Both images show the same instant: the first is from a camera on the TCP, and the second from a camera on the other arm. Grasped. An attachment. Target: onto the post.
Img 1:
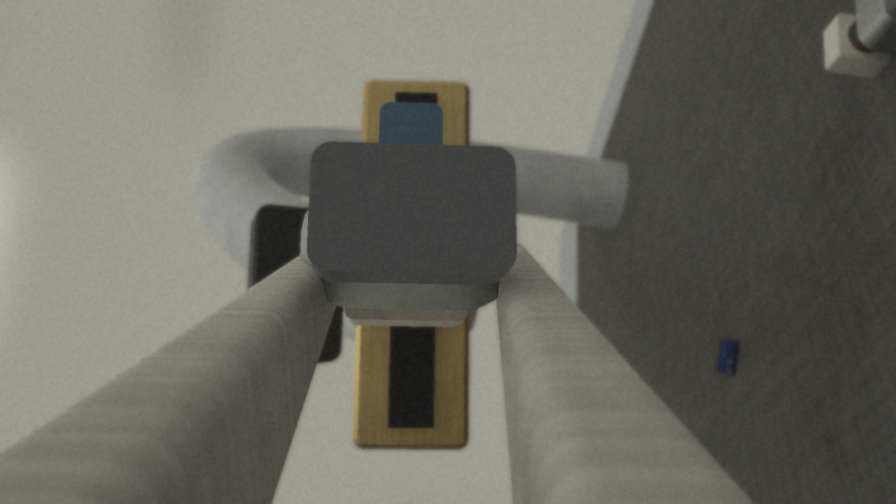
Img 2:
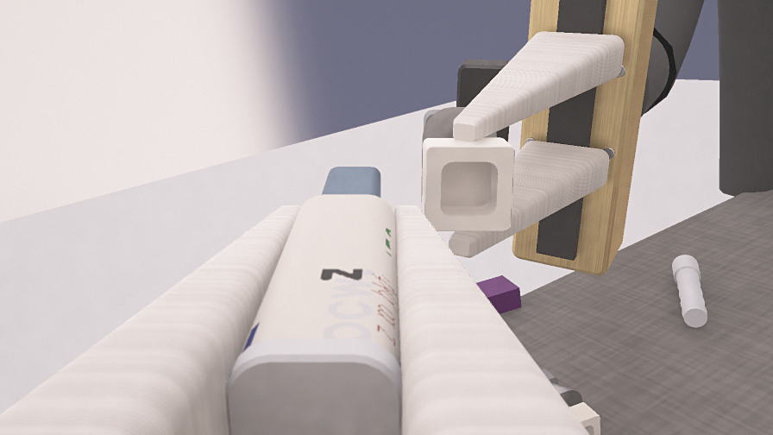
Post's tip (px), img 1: [411, 132]
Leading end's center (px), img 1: [406, 270]
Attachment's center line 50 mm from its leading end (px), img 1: [413, 211]
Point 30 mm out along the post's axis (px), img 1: [409, 73]
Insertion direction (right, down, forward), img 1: [-0.04, 0.19, 0.98]
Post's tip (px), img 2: [354, 192]
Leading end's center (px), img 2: [469, 189]
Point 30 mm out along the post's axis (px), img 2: [359, 164]
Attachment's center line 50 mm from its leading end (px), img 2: [450, 153]
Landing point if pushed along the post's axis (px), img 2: [469, 190]
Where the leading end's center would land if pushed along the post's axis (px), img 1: [406, 270]
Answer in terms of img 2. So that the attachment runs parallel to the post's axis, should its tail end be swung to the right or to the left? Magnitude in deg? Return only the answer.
0°
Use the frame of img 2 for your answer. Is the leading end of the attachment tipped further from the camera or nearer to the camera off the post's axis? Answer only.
Nearer
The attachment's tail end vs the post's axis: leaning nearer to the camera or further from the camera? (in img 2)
Further
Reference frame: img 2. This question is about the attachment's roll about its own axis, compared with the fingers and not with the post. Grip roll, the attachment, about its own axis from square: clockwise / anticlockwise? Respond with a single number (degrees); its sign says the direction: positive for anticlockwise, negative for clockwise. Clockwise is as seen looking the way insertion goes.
0
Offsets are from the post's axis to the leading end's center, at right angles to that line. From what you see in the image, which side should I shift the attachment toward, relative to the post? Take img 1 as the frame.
The right
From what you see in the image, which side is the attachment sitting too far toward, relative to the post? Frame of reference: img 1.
The left
